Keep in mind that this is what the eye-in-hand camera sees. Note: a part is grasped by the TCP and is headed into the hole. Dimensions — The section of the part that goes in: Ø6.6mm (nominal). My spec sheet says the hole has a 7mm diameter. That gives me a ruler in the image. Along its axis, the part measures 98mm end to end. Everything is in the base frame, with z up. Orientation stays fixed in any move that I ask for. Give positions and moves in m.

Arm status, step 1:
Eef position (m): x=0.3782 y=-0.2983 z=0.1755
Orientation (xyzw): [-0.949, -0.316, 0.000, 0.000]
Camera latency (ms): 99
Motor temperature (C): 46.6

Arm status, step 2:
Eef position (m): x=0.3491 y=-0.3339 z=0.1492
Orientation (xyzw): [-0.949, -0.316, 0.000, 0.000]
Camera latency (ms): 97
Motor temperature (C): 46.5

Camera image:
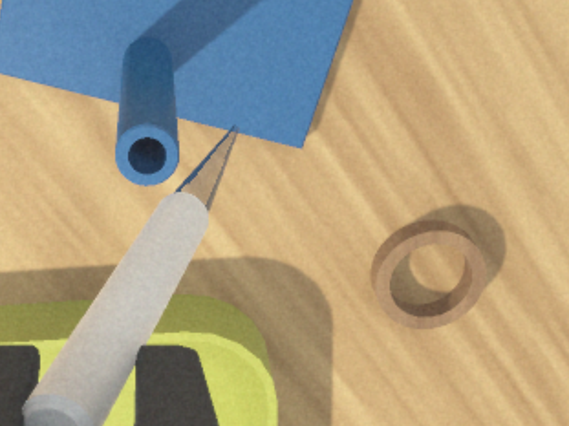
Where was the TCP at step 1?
x=0.3782 y=-0.2983 z=0.1755
